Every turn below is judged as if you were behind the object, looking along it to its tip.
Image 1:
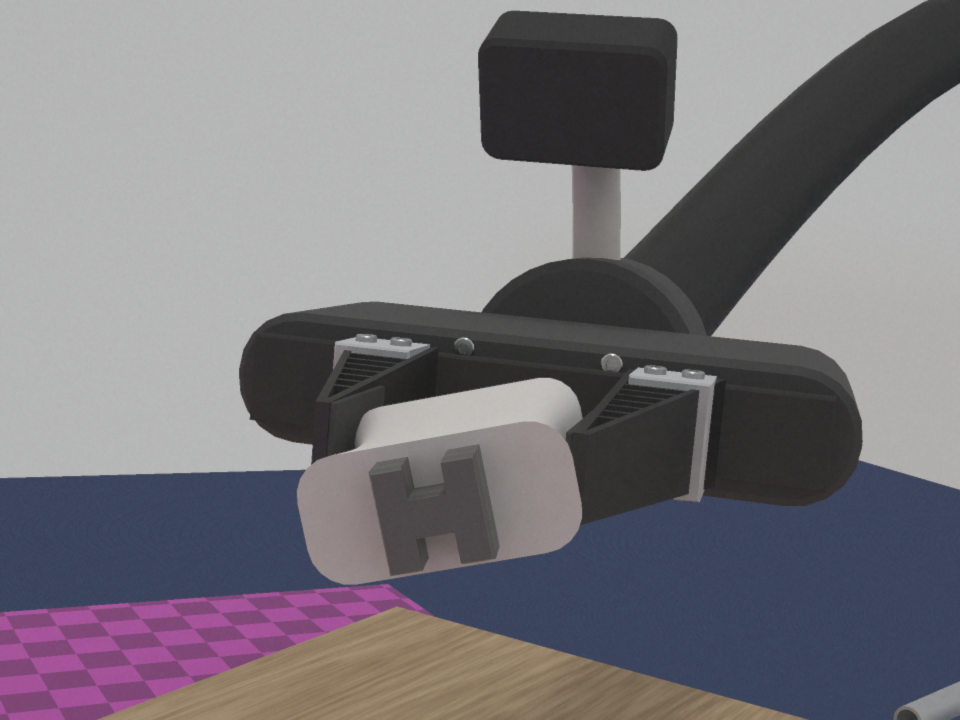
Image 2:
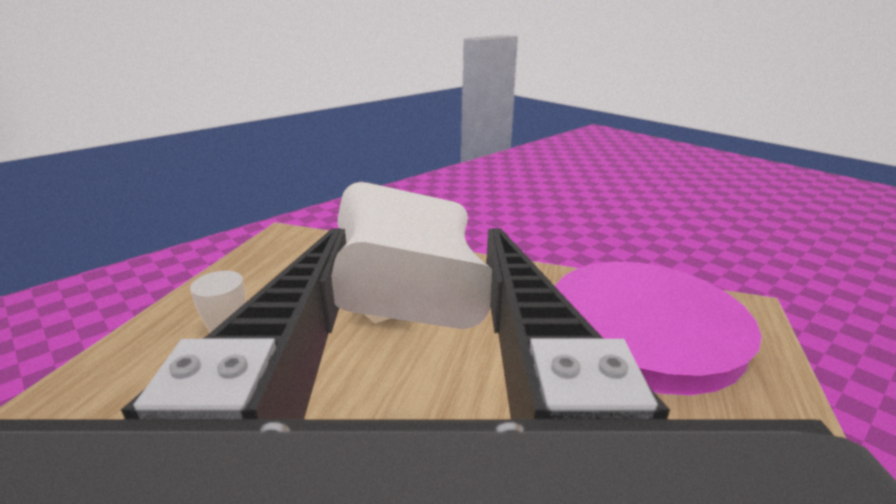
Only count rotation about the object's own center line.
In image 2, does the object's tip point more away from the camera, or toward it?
away

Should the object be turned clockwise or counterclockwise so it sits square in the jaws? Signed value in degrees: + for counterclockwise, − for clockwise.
16
